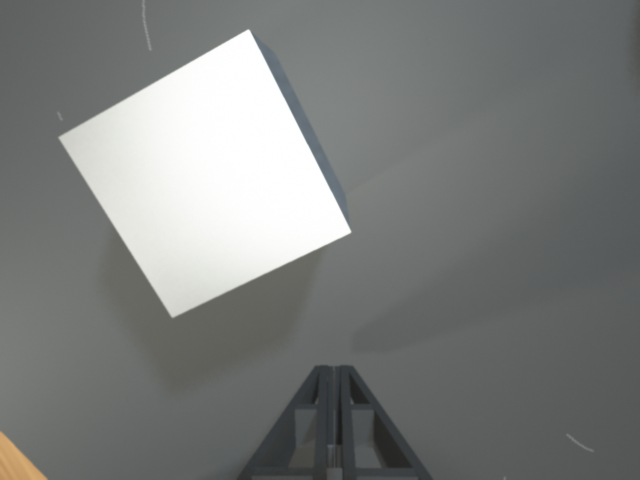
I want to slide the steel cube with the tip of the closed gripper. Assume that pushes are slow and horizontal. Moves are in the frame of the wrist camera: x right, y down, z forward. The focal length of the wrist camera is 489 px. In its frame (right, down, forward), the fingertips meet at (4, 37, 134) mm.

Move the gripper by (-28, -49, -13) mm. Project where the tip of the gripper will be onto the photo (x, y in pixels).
(222, 192)

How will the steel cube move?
It slides, and turns clockwise by about 25° (seen from above).

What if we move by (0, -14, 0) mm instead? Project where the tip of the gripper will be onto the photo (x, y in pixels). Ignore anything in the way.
(334, 323)
